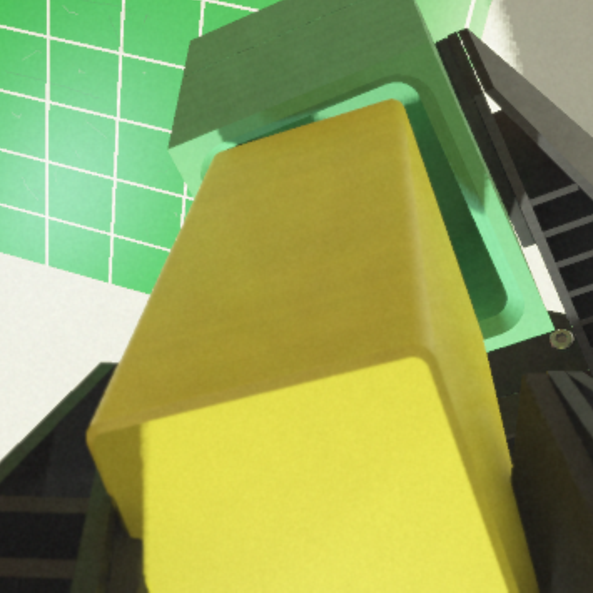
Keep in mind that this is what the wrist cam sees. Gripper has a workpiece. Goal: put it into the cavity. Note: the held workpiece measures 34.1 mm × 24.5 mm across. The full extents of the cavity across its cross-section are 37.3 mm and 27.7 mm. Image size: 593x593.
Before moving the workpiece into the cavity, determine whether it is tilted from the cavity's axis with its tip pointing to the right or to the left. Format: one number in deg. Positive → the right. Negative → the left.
3
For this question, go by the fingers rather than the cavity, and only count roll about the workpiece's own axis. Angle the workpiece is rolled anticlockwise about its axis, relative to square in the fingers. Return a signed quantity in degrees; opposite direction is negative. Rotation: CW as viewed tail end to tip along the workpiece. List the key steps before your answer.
Across its tip, its midline runs from (259, 273) to (439, 224)
Square in the fingers, that would run from (254, 243) to (443, 255)
So it's rolled about 21° anticlockwise
So: 21
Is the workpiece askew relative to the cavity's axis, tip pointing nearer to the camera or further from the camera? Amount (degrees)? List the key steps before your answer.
If it were straight, the workpiece would be seen about 31° from end-on
It's seen about 22° from end-on
Its tail end leans 31 - 22 = 9° nearer to the camera, so its tip points further from the camera
So: Further, 9°
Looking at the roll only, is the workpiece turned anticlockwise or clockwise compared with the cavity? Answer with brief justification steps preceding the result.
Across its tip, its midline runs from (259, 273) to (439, 224)
Matched to the cavity, that would run from (262, 280) to (436, 217)
So it's rolled about 5° clockwise
So: Clockwise
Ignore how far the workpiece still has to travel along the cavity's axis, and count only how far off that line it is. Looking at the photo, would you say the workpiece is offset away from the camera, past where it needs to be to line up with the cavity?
No
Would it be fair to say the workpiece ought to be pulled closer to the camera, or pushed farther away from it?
pushed
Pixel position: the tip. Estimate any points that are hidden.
(347, 249)
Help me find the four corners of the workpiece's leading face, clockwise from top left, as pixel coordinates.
(215, 156), (396, 100), (479, 342), (302, 385)
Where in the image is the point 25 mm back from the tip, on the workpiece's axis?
(343, 341)
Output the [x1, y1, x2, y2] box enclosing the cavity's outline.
[206, 80, 517, 381]
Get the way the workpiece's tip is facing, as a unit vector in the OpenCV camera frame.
[0.19, -0.25, 0.95]
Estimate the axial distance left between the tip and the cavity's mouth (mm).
5.6 mm
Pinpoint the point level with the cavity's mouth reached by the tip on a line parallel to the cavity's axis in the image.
(344, 226)
